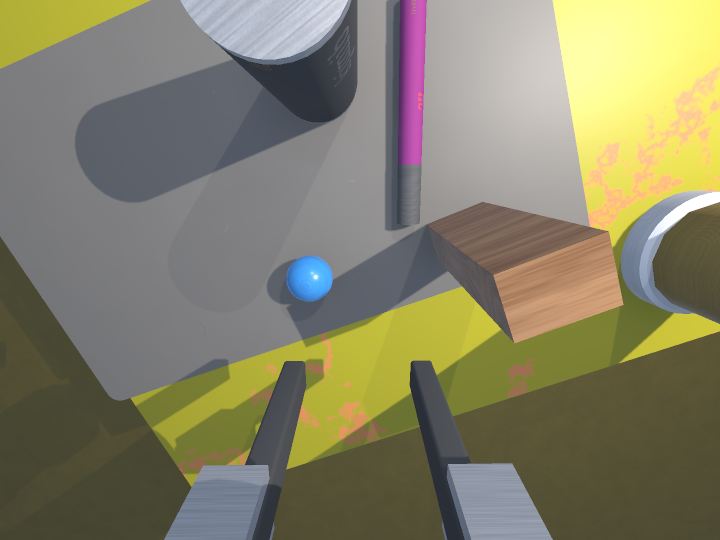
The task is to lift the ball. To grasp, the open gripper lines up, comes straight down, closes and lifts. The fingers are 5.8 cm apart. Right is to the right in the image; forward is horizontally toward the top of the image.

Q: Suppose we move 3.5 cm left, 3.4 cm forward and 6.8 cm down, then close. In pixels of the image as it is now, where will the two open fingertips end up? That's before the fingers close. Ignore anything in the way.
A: (269, 279) and (349, 278)

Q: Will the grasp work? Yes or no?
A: Yes

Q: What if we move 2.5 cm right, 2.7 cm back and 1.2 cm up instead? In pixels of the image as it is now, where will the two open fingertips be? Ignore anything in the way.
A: (351, 429) and (456, 429)

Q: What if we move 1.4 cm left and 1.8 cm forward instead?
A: (278, 345) and (385, 344)

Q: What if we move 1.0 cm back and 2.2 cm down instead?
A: (311, 367) and (404, 367)

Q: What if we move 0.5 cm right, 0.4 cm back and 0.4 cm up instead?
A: (314, 384) and (420, 383)
